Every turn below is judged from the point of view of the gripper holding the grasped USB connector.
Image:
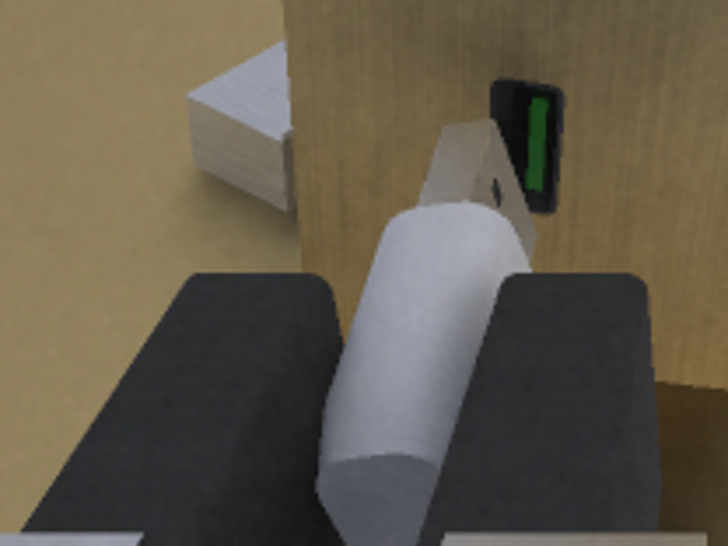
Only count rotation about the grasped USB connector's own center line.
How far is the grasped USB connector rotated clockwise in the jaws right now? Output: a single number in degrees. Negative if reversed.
-10
